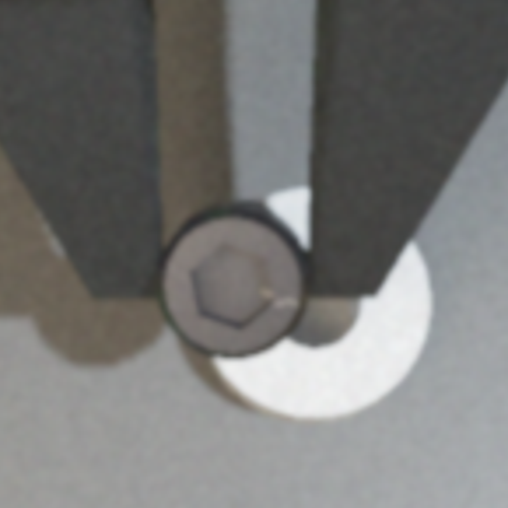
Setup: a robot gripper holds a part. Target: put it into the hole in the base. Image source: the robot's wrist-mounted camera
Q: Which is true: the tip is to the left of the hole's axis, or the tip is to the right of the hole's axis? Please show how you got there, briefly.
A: Tip at (248, 240), hole at (314, 301)
Gap along the axis ≈ 2.9 mm
Pushed straight in, it lands at (247, 247)
Its miss has a component of 66.7 px left
Scale that way ≈ 13.62 px/mm
Offset = 66.7 / 13.62 = 4.9 mm
Answer: Left
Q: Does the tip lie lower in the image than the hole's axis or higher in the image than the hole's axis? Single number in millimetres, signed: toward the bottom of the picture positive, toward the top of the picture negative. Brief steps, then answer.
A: Tip at (248, 240), hole at (314, 301)
Gap along the axis ≈ 2.9 mm
Pushed straight in, it lands at (247, 247)
Its miss has a component of 54.4 px toward the top of the picture
Scale that way ≈ 13.51 px/mm
Offset = 54.4 / 13.51 = 4.0 mm
Answer: -4.0
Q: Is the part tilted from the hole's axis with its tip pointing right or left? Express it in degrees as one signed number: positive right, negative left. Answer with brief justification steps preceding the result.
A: Tip at (248, 240)
20 mm back along its center line: (233, 282)
If it were straight, that would be at (250, 180)
The difference has a component of 16.8 px left
At about 16.48 px/mm, that's 16.8 / 16.48 = 1.0 mm
Its back end leans asin(1.0 / 20) = 3° that way, so its tip points right
Answer: +3
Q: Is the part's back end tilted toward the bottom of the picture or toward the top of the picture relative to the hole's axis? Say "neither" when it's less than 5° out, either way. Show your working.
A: Tip at (248, 240)
20 mm back along its center line: (233, 282)
If it were straight, that would be at (250, 180)
The difference has a component of 98.9 px toward the bottom of the picture
At about 16.33 px/mm, that's 98.9 / 16.33 = 6.1 mm
Its back end leans asin(6.1 / 20) = 18° that way, so its tip points toward the top of the picture
Answer: Down
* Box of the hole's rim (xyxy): [266, 254, 362, 349]
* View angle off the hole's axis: 9°
